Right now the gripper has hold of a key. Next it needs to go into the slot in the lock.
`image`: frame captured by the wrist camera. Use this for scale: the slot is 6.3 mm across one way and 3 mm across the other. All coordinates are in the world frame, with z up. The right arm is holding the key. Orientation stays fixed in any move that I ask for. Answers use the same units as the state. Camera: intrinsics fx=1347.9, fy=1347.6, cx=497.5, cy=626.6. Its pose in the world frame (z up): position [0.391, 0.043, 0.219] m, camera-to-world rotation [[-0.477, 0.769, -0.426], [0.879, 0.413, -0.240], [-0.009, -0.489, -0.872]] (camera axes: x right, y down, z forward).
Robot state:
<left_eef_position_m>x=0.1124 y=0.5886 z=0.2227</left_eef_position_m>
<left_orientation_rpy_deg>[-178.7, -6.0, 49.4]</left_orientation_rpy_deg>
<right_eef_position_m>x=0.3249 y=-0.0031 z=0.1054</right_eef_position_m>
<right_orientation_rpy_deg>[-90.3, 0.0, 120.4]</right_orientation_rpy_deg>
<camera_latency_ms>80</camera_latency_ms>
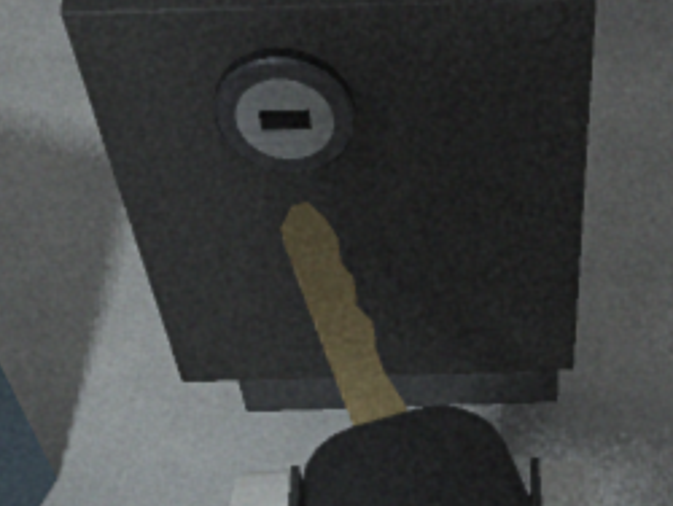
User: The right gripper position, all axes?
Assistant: x=0.3249 y=-0.0031 z=0.1054
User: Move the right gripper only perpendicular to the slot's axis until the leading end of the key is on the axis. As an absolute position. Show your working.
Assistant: Now at x=0.3249 y=-0.0031 z=0.1054
Move by x=0.0014 y=-0.0024 z=-0.0010
x: 0.3249 + 0.0014 = 0.3263
y: -0.0031 - 0.0024 = -0.0055
z: 0.1054 - 0.0010 = 0.1044
Answer: x=0.3263 y=-0.0055 z=0.1044
